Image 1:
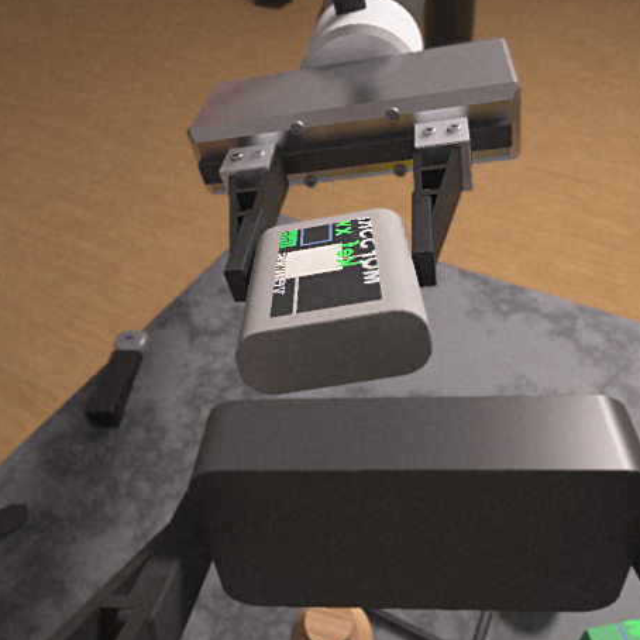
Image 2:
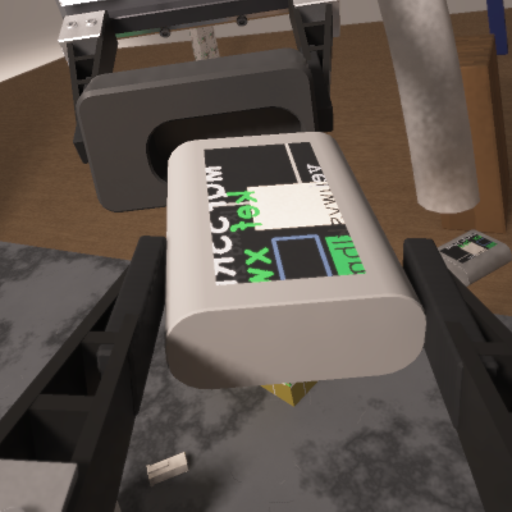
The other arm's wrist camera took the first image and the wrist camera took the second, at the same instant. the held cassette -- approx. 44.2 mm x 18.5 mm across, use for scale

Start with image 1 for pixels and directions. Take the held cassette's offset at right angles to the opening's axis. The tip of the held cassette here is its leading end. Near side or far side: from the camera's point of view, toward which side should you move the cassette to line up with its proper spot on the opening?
Far side

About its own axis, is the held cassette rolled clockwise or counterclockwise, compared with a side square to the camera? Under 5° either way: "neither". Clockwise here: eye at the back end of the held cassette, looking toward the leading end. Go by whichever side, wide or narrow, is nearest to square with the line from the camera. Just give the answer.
clockwise

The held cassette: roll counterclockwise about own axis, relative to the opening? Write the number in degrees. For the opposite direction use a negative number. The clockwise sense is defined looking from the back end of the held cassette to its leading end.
-6.2

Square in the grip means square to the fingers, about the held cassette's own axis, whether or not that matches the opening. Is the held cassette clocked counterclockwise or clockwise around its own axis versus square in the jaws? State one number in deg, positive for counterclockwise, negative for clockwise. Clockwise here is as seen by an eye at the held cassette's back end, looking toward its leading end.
-0.6

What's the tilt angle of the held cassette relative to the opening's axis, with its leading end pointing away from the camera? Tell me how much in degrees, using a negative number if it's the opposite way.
-5.8

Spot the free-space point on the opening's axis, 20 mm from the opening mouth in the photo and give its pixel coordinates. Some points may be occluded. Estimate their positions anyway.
[373, 402]

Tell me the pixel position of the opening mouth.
[372, 479]

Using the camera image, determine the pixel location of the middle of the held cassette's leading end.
[333, 354]

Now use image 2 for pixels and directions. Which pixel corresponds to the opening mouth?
[226, 148]

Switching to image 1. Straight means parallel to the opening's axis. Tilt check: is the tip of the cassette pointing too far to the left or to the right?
right

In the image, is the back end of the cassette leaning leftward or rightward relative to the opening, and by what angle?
Leftward, 3.8°

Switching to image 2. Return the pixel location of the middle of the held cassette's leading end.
[254, 166]

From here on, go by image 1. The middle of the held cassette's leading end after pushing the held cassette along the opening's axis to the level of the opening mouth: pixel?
[325, 454]

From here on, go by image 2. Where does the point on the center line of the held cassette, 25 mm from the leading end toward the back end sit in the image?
[270, 231]

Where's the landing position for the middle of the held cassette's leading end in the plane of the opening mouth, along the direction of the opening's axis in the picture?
[250, 122]

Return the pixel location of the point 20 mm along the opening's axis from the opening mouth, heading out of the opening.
[226, 182]

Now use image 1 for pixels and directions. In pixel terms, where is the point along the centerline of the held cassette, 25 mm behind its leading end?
[332, 295]

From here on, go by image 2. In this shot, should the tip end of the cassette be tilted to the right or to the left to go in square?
It should be tilted to the right.

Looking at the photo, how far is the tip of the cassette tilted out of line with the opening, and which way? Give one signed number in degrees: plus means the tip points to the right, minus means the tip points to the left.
-4.9°

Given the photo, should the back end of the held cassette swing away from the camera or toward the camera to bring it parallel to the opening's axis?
toward

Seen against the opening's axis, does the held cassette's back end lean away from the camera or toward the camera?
away
